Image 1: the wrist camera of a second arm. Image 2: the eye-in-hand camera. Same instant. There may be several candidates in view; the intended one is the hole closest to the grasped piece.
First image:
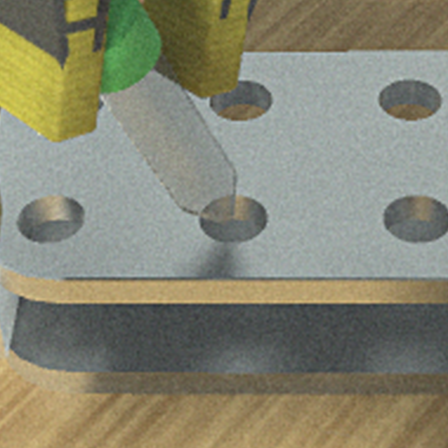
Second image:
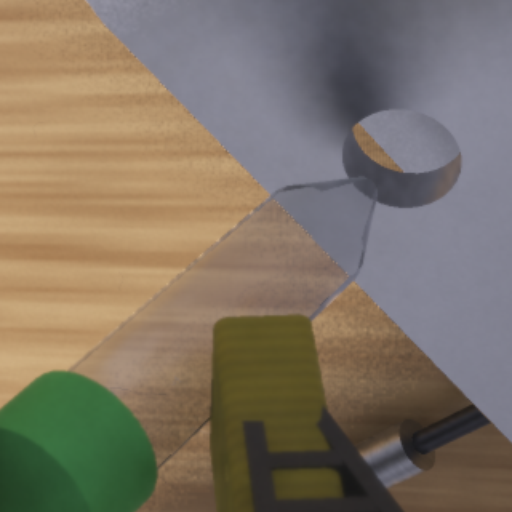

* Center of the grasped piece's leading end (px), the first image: x=226, y=216
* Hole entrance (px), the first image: x=233, y=218
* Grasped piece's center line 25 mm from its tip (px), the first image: x=179, y=147
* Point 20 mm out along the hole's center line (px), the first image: x=229, y=145
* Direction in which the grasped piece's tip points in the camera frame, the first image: [0.33, 0.53, 0.78]
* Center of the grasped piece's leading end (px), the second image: x=365, y=189
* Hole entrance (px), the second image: x=401, y=159
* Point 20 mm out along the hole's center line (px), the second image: x=375, y=267
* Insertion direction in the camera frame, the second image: [0.25, -0.70, 0.67]
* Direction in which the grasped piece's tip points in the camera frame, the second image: [0.59, -0.55, 0.60]
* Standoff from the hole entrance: 4 mm
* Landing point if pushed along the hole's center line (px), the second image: x=370, y=168
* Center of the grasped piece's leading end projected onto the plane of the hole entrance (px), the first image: x=227, y=231
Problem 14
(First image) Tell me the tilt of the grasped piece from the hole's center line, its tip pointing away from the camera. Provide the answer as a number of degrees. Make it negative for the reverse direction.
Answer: 11
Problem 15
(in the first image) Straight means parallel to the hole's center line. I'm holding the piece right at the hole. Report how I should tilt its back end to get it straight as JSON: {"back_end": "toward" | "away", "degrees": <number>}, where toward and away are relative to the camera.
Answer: {"back_end": "away", "degrees": 11}
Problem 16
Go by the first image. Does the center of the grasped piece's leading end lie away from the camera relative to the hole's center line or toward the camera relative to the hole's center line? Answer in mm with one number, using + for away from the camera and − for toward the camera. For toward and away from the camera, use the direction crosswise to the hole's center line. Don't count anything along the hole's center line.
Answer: -4
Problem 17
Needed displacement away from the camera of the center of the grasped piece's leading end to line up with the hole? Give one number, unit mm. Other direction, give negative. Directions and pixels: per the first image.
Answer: 4
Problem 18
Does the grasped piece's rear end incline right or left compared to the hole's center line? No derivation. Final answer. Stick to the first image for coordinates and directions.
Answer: Left
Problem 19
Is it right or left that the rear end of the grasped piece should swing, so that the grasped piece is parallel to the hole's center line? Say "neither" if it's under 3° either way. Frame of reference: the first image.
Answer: Right
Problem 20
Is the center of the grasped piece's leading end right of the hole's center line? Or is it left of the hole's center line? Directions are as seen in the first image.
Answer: Left
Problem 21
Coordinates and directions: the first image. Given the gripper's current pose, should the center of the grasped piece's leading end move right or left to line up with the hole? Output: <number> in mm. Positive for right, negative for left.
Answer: 1
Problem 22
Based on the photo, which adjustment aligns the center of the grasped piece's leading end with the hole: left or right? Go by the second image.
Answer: Right
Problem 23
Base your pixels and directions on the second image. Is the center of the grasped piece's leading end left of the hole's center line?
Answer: Yes
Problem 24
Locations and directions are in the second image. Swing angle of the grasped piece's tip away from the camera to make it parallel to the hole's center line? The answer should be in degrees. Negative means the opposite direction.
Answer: -1
